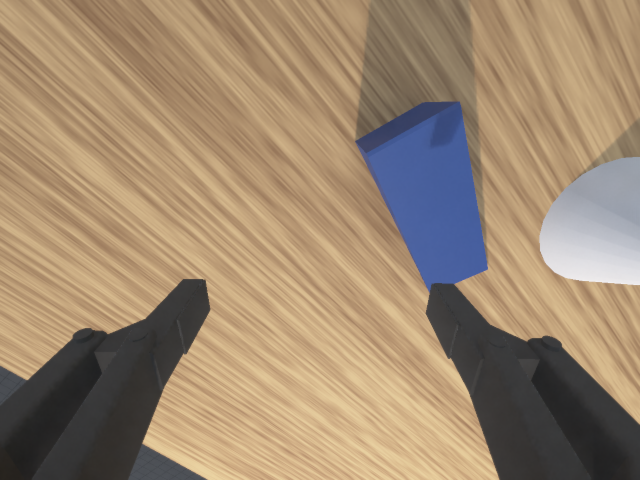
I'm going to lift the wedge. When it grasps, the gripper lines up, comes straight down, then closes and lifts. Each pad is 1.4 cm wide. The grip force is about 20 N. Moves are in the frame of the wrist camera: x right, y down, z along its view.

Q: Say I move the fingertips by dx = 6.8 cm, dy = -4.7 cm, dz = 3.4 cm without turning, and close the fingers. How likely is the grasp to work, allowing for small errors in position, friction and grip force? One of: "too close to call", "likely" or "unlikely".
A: unlikely

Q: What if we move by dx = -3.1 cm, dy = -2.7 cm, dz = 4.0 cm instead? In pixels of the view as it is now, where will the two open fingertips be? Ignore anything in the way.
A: [178, 229] and [342, 232]

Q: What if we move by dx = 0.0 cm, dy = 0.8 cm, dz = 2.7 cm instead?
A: [229, 301] and [407, 304]
